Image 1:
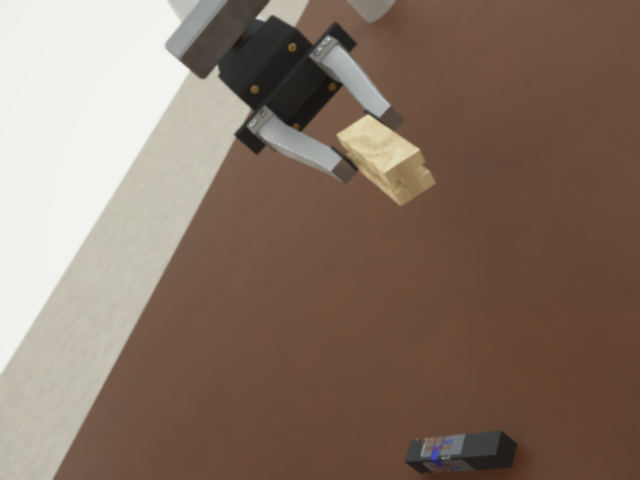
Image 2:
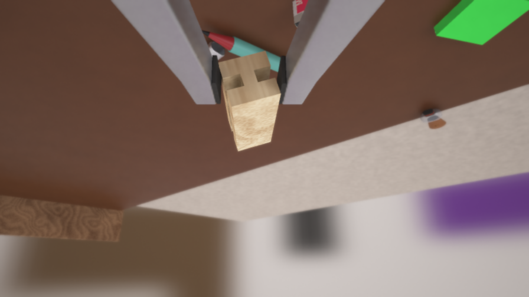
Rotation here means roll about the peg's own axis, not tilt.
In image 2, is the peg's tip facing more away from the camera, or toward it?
away
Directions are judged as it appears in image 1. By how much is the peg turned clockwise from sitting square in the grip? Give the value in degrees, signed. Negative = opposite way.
+17
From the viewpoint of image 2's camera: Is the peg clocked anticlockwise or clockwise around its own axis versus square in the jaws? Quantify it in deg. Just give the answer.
anticlockwise, 17°
